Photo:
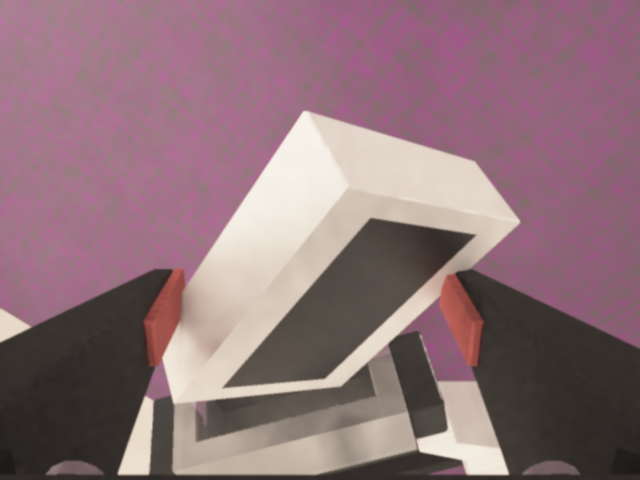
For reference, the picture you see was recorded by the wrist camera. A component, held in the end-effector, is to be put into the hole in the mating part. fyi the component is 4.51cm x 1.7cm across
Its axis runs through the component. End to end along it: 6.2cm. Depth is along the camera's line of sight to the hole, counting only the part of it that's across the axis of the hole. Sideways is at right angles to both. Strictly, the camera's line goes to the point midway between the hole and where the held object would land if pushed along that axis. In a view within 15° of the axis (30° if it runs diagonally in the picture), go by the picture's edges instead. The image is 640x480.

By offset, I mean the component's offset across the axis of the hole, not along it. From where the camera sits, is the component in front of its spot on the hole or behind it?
in front
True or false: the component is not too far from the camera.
True
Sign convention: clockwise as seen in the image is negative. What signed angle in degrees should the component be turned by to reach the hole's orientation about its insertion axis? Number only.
-15
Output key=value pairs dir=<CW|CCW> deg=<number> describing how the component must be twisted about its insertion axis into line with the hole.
dir=CW deg=15
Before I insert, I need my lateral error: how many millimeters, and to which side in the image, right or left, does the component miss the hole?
2.8 mm, left
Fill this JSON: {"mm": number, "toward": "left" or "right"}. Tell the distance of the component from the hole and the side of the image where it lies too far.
{"mm": 2.8, "toward": "left"}
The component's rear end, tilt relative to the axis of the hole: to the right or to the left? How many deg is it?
right, 42 degrees
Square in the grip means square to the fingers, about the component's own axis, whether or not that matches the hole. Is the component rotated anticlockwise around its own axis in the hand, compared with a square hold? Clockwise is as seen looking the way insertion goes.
yes
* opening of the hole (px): (281, 385)
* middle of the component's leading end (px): (254, 361)
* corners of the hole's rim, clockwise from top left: (197, 378), (360, 335), (375, 394), (197, 440)
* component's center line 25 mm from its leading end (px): (310, 298)
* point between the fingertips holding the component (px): (313, 287)
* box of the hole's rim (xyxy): [197, 335, 375, 440]
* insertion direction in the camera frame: [0.23, 0.67, 0.71]
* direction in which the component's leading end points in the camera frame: [-0.53, 0.65, 0.55]
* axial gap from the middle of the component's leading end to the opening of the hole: 17.1 mm
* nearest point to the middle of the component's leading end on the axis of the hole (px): (262, 350)
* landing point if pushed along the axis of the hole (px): (274, 395)
